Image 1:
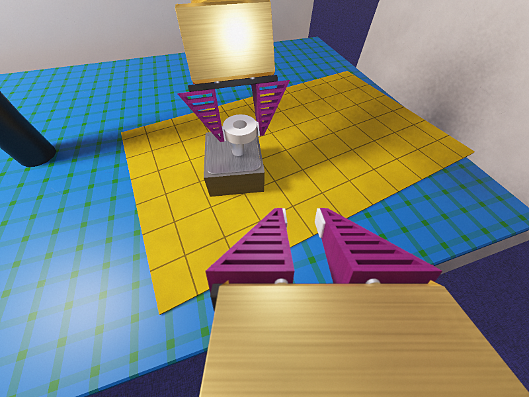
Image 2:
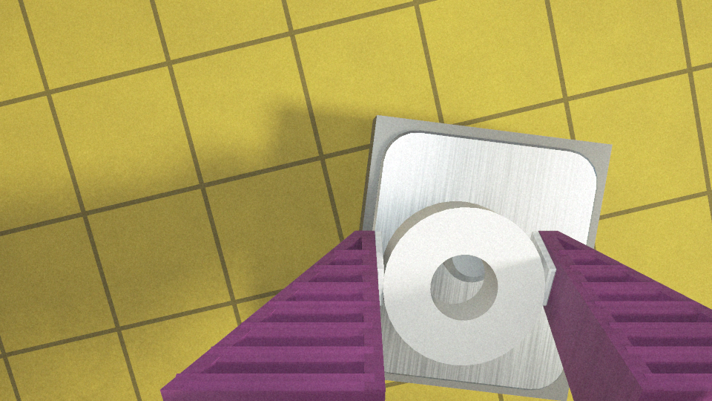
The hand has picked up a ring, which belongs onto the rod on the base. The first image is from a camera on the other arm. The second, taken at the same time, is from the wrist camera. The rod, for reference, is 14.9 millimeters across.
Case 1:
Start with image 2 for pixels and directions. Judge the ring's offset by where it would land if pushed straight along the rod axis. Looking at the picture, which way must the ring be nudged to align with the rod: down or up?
Up

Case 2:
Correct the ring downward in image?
No

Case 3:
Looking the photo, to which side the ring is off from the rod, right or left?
Left

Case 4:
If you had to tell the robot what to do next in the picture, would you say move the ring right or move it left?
I'd say move it right.
